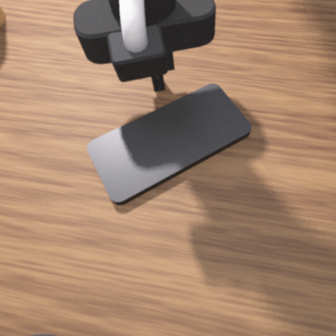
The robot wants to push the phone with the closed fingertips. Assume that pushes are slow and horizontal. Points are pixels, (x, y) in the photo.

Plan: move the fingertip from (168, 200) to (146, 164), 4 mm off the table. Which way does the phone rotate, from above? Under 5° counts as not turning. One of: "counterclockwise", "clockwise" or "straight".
clockwise

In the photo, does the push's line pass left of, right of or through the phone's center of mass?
Left of it

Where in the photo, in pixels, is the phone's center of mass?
(170, 138)

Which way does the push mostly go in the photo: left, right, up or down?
up
